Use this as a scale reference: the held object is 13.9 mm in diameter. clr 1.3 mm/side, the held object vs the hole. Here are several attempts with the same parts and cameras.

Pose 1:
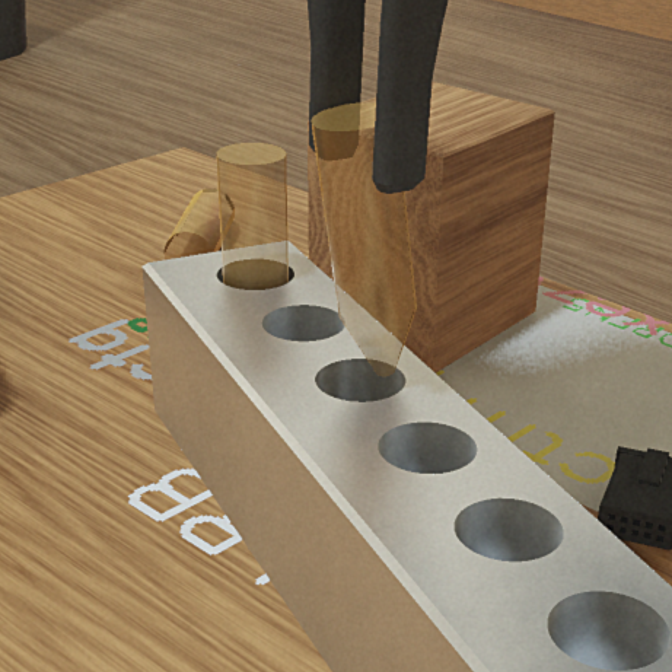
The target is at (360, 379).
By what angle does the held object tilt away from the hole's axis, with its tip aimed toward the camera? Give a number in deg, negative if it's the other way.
-1
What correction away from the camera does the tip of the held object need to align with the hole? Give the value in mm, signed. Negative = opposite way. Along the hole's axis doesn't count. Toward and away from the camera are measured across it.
-2.5
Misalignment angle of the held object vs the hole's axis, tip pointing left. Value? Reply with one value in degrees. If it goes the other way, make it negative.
-7
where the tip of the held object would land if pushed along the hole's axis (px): (385, 373)

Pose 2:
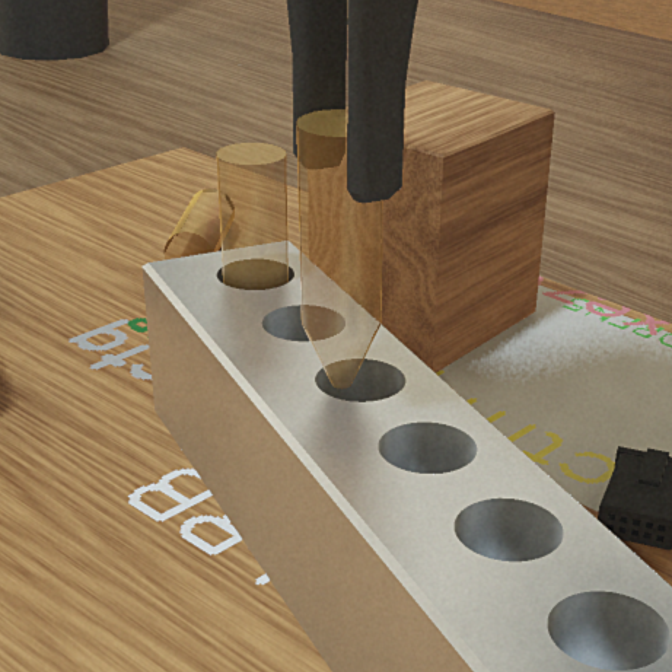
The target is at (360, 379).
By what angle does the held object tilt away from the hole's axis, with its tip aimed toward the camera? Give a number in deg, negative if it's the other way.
-1
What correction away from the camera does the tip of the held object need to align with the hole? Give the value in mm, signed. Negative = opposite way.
2.1
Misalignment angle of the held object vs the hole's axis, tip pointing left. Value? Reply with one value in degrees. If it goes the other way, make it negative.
0
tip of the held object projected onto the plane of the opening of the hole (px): (341, 384)

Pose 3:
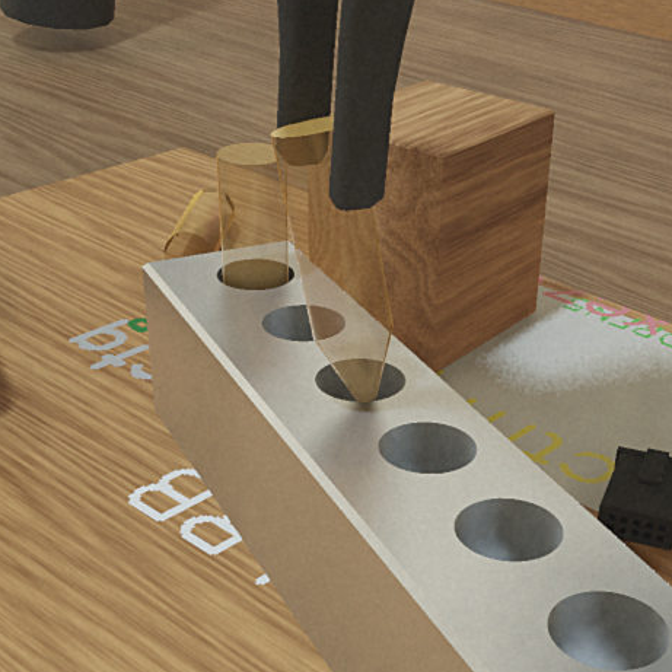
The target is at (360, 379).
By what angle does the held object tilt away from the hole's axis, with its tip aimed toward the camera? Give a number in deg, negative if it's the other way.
7
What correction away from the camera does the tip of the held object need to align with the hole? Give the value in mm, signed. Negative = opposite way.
7.9
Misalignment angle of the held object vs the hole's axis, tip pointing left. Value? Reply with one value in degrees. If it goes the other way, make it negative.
-11
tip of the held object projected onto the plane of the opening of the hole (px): (366, 401)

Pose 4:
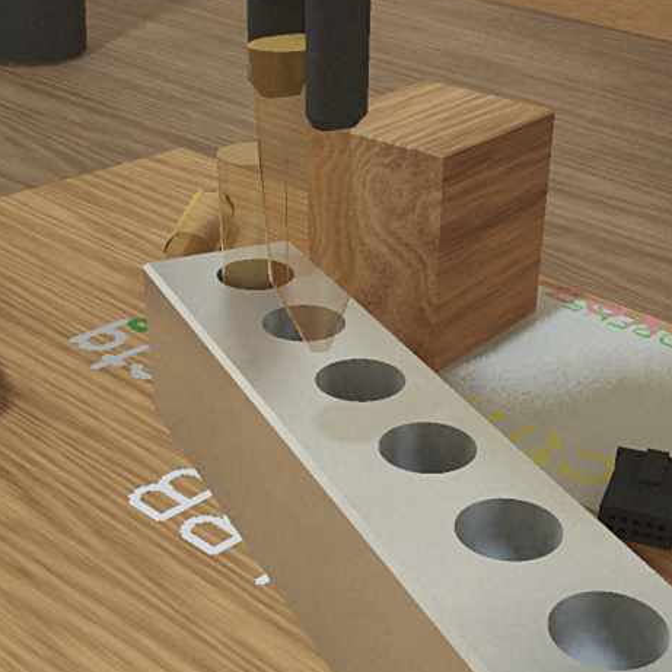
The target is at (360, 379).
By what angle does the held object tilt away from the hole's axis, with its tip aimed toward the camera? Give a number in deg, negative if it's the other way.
4
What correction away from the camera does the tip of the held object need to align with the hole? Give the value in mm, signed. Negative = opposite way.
18.7
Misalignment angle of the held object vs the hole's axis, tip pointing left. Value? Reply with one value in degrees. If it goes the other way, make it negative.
-4
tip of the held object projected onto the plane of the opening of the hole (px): (320, 432)

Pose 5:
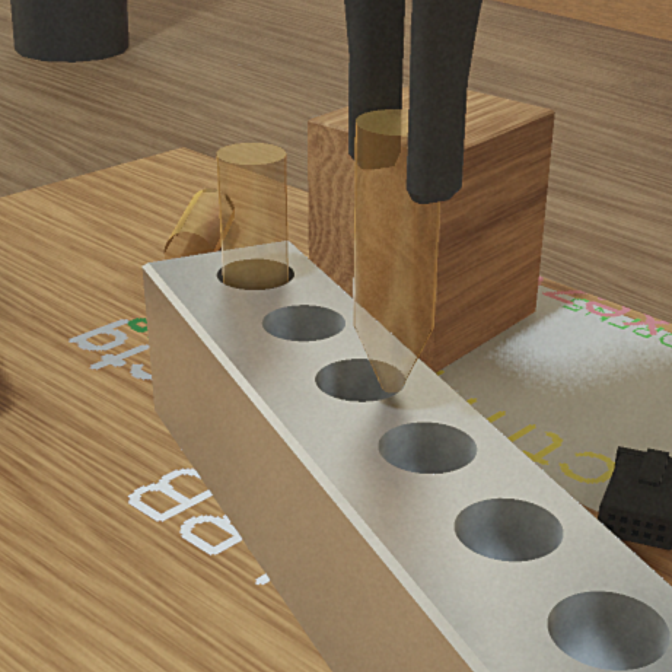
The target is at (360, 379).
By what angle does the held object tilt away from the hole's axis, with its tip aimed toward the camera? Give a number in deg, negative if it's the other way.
0
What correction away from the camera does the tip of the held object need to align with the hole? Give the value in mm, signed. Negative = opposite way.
5.3
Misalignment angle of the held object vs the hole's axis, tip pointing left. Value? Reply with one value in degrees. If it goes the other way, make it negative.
0
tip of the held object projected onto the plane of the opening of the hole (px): (391, 394)

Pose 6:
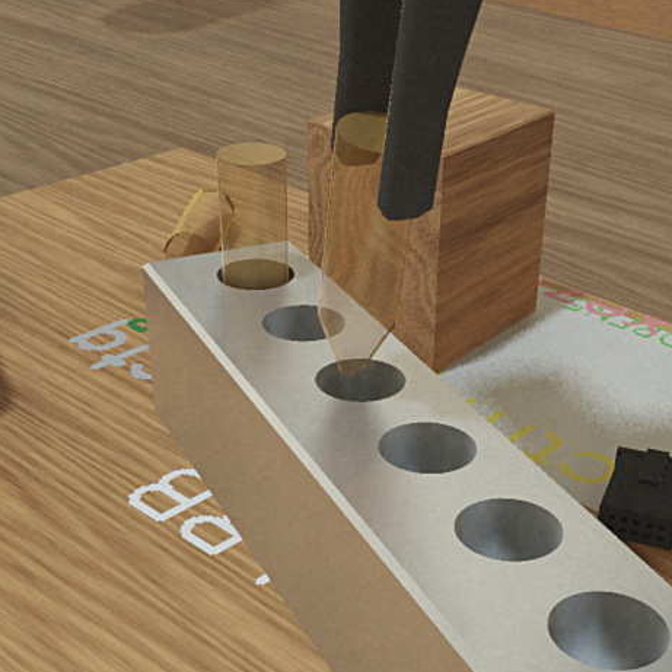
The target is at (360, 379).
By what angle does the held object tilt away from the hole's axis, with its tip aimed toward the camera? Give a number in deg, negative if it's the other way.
-9
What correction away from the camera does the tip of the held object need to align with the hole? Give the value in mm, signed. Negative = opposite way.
-1.2
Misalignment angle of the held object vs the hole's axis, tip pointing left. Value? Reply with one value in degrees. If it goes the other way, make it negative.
5
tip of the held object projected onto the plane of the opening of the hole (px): (350, 376)
